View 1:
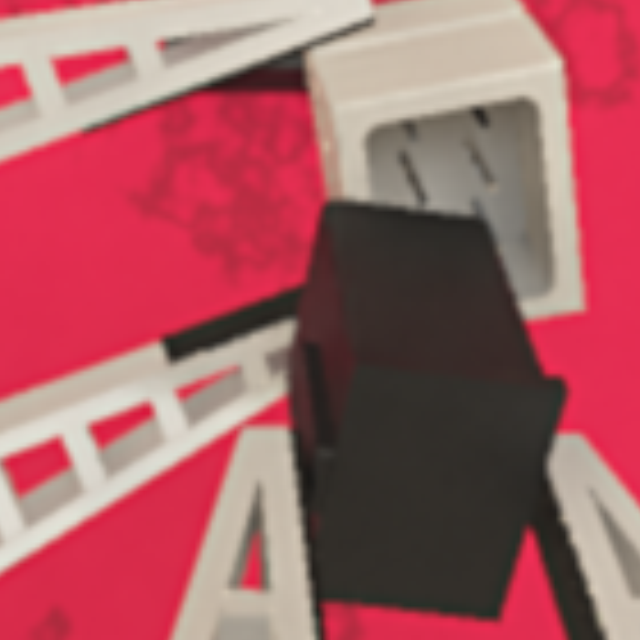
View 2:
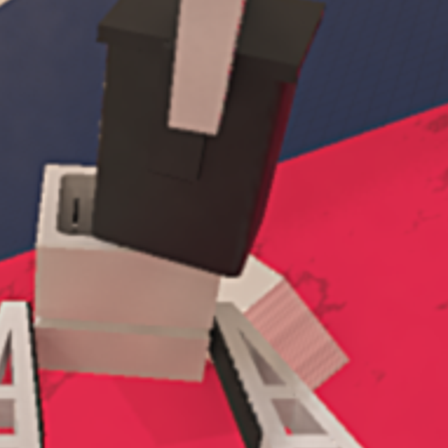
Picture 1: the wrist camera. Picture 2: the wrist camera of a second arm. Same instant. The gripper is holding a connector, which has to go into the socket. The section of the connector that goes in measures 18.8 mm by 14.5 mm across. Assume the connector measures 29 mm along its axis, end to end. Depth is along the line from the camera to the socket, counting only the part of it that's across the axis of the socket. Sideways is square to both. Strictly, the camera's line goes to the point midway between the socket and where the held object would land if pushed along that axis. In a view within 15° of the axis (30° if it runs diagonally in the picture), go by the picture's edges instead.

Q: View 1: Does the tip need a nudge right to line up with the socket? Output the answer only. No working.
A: yes

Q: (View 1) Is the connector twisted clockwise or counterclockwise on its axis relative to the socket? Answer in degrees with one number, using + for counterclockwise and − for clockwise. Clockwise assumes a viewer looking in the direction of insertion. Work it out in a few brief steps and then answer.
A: Across its tip, its midline runs from [301, 293] to [467, 314]
Matched to the socket, that would run from [300, 317] to [469, 290]
So it's rolled about 19° clockwise
=> -19

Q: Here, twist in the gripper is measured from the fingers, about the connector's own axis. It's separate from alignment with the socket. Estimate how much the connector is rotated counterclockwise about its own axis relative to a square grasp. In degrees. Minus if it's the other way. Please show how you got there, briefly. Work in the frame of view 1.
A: Across its tip, its midline runs from [301, 293] to [467, 314]
Square in the fingers, that would run from [299, 301] to [469, 305]
So it's rolled about 7° clockwise
=> -7

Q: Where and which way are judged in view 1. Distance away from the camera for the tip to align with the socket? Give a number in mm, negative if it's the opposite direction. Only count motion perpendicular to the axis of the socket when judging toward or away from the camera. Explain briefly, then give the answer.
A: View 1: tip at [384, 303], socket at [462, 213]
View 2: tip at [177, 225], socket at [129, 206]
Let g be the gap along the axis, d the offset away from view 1's camera, and s the offset to the right in view 1
s ≈ -8.9 mm
In view 1 it looks 4.2 mm out along the axis: 0.46 g + 0.88 d + 0.06 s = 4.2
In view 2 it looks -1.9 mm out along the axis: 0.82 g + 0.16 d + 0.54 s = -1.9
Solving: g = 2.8 mm, d = 3.9 mm
=> -3.9
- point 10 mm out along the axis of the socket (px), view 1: [487, 265]
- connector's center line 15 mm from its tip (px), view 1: [406, 397]
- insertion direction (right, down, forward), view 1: [-0.03, -0.45, 0.89]
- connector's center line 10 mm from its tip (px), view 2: [189, 159]
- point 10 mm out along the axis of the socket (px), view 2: [135, 141]
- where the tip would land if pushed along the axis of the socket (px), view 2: [175, 244]
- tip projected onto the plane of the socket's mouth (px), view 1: [379, 288]
